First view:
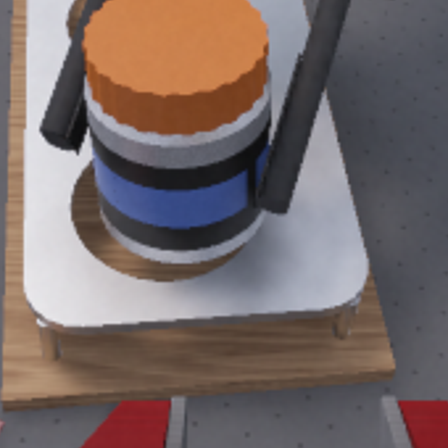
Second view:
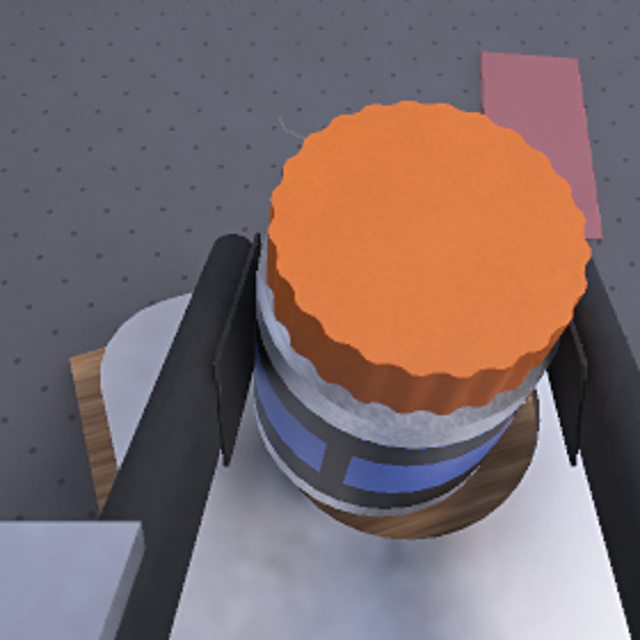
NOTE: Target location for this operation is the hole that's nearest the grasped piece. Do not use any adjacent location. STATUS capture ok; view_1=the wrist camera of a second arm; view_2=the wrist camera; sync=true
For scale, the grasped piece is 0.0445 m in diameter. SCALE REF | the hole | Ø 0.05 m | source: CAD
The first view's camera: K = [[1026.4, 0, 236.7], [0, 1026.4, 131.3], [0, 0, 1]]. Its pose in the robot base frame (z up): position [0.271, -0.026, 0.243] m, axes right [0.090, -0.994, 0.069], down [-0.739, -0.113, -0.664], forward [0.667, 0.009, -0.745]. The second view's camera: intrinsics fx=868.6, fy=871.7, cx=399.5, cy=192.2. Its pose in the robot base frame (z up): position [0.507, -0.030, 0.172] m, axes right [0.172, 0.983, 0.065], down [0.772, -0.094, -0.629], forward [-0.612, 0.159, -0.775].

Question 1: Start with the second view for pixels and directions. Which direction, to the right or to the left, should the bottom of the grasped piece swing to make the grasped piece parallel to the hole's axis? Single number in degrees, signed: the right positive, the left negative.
5
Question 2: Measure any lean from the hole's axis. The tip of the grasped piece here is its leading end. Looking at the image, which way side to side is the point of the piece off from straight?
Left
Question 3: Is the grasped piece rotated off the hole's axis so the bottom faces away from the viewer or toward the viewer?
Away
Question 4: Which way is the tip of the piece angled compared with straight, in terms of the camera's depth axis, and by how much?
Away from the camera, 3°
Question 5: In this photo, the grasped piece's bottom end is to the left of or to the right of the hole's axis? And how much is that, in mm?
Left, 5.5 mm
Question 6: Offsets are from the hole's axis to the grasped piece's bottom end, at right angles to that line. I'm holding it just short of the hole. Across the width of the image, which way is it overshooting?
To the left.
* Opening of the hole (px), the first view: (164, 203)
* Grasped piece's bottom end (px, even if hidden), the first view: (184, 202)
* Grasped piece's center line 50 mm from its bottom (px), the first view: (177, 57)
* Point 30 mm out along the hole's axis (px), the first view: (166, 128)
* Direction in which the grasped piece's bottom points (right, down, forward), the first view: [0.00, 0.73, 0.69]
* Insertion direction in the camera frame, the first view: [-0.07, 0.66, 0.74]
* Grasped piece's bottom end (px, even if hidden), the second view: (376, 393)
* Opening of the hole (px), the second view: (405, 400)
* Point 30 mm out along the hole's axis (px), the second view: (418, 315)
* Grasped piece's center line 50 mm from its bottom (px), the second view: (424, 251)
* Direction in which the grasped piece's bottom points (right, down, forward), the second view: [-0.15, 0.57, 0.81]
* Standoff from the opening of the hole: 2.3 mm
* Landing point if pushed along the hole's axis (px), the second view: (375, 399)
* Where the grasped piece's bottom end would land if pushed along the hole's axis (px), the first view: (184, 208)
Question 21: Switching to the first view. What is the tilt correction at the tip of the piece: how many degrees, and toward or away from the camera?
5° away from the camera
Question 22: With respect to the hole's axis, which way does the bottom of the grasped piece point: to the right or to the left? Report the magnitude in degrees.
Right, 4 deg
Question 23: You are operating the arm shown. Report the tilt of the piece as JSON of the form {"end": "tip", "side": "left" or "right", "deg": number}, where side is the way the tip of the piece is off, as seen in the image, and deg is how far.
{"end": "tip", "side": "right", "deg": 4}
